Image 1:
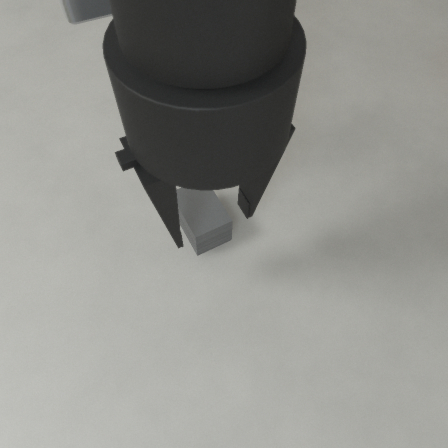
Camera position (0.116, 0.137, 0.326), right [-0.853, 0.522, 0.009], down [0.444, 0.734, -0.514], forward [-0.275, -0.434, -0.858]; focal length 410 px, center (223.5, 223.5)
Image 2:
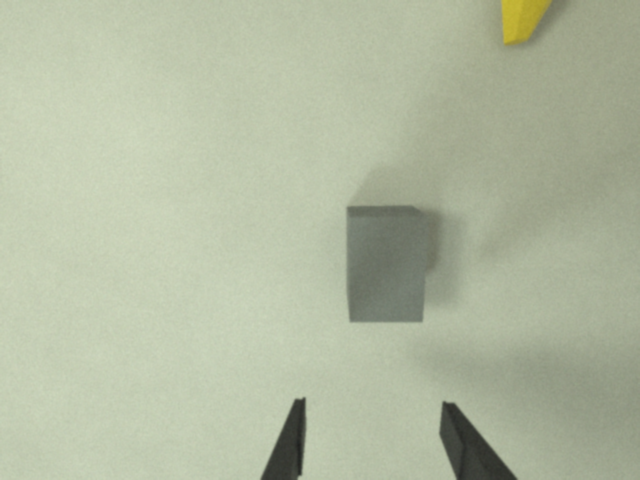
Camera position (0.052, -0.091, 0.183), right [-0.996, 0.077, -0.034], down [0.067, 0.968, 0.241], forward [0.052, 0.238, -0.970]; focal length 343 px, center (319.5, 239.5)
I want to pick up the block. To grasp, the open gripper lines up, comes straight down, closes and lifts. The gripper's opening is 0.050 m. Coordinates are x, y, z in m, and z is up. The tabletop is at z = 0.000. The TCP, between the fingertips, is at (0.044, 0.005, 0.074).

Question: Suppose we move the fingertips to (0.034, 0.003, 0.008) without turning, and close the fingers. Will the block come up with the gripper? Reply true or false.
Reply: false
